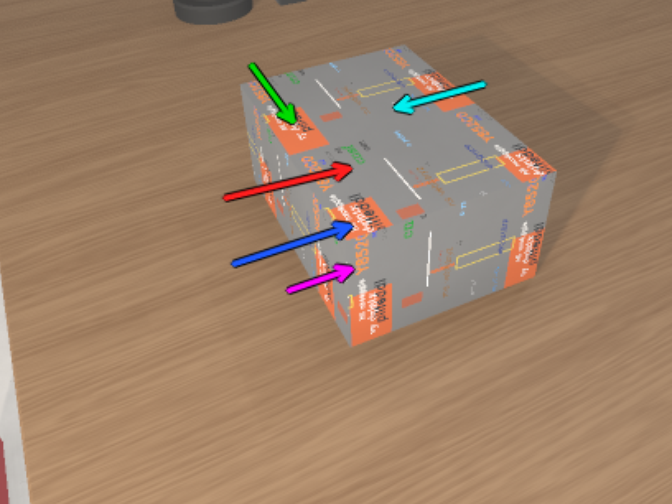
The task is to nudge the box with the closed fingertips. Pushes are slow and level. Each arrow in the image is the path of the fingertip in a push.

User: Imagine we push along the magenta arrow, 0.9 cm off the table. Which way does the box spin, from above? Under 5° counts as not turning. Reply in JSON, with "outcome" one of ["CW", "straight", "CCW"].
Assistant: {"outcome": "CCW"}
